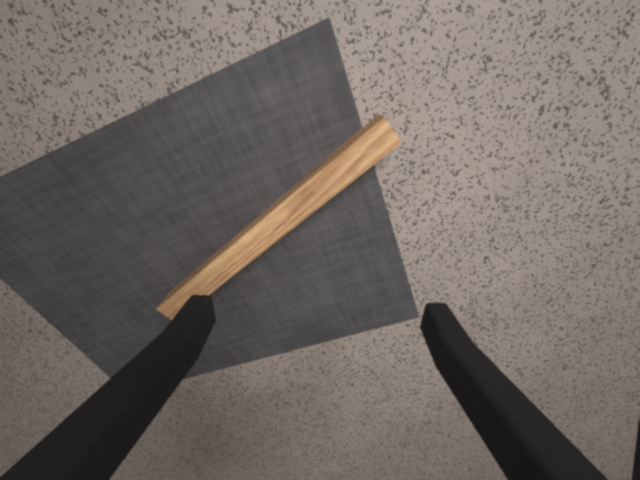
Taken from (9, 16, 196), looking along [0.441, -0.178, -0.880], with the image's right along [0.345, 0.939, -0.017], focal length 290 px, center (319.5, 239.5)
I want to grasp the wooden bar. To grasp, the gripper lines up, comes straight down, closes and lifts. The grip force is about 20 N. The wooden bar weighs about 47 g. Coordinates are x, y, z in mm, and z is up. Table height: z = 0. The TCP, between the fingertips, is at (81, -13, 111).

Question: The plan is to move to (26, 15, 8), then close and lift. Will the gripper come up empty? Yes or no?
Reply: Yes
